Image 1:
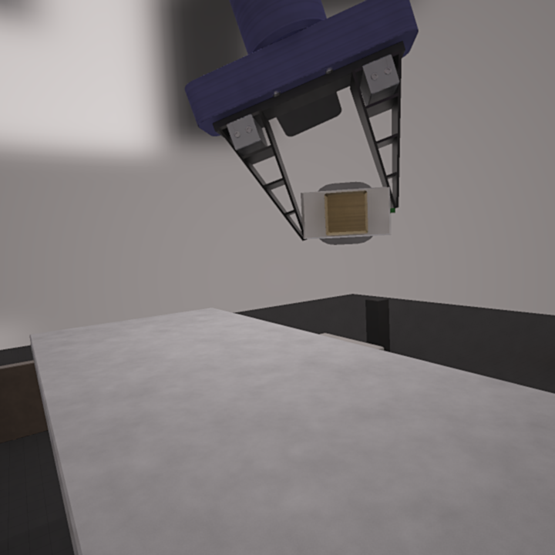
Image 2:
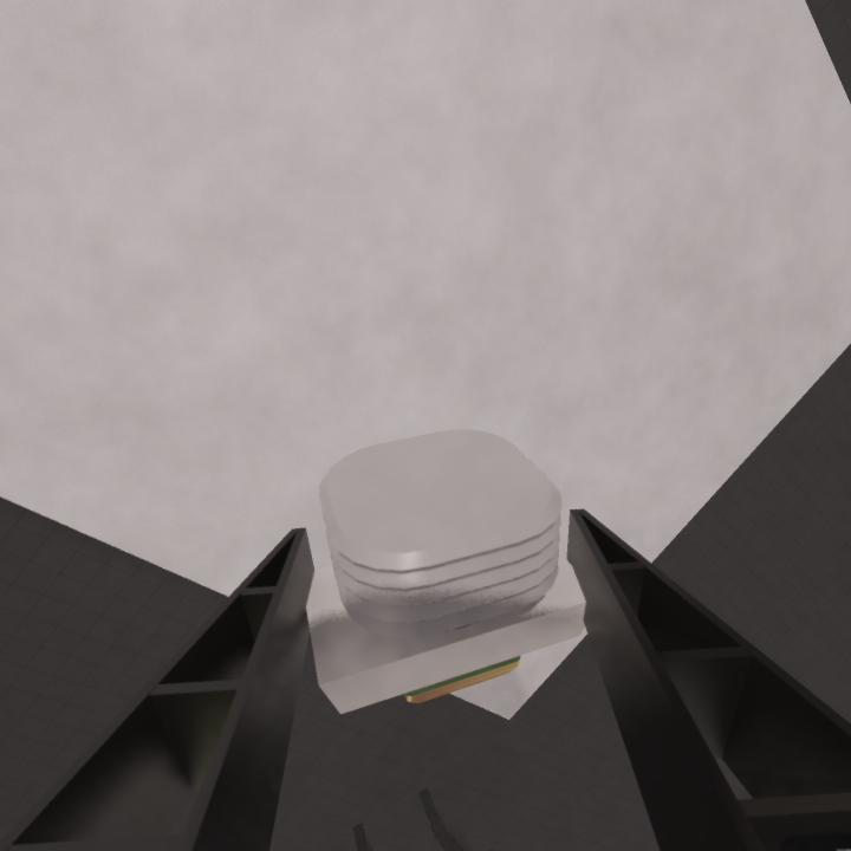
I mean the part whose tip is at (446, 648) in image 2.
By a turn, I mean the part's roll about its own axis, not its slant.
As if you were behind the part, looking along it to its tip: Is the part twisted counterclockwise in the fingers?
Yes
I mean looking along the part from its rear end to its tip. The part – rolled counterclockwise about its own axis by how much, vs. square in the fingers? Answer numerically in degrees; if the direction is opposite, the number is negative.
16
